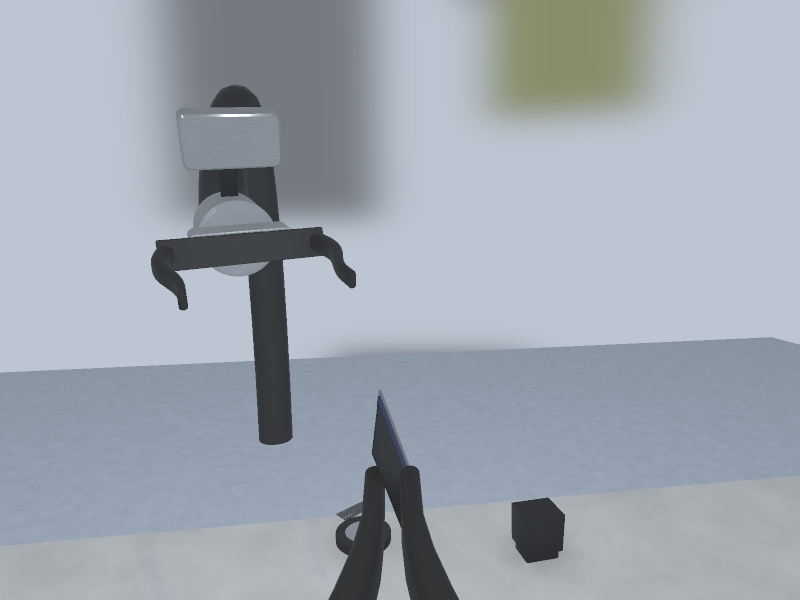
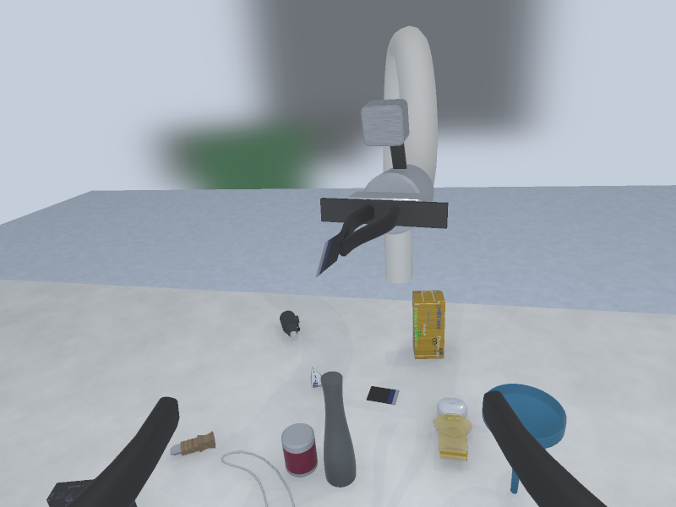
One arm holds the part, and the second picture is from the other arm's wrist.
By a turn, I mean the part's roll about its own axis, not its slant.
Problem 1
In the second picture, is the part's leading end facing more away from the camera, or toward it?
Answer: Toward

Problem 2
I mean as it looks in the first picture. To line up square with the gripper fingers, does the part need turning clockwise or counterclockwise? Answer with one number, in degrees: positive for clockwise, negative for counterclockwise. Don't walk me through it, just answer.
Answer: 18.3
